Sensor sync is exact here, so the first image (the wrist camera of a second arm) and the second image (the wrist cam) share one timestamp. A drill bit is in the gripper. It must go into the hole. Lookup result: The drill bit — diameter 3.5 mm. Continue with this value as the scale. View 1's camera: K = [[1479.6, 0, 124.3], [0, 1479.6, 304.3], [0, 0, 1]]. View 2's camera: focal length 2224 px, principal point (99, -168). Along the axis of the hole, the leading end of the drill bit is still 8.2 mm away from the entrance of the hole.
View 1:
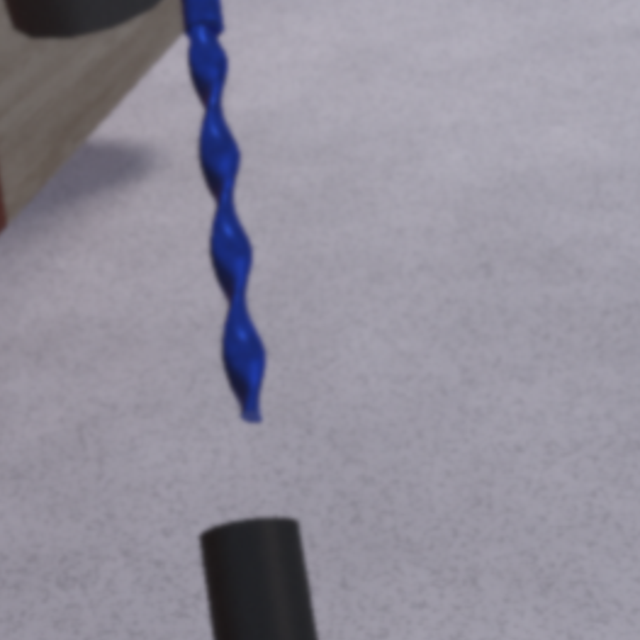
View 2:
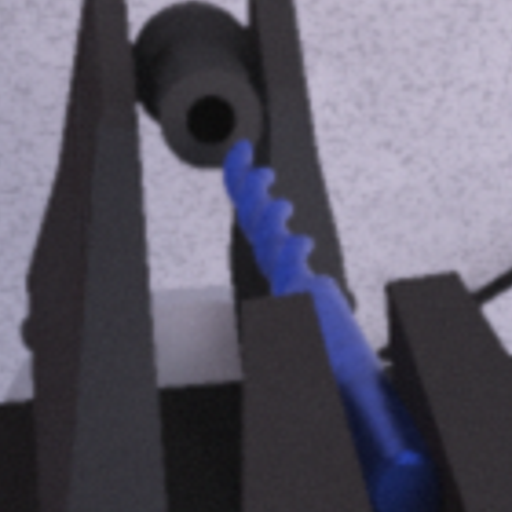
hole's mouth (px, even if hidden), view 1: (248, 530)
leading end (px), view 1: (251, 417)
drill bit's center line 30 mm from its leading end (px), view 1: (209, 73)
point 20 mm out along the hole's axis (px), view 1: (211, 283)
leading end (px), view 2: (240, 163)
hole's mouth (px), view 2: (211, 120)
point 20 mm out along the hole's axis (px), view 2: (232, 186)
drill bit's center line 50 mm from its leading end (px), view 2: (362, 404)
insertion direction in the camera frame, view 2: [-0.02, -0.08, 1.00]
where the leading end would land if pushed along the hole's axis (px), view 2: (231, 137)
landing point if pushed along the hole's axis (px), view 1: (268, 523)
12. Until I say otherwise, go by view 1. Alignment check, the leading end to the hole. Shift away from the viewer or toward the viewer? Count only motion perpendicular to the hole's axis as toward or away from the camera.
away
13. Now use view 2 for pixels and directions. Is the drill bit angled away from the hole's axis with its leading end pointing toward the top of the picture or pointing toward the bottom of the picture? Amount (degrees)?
down, 0.3°
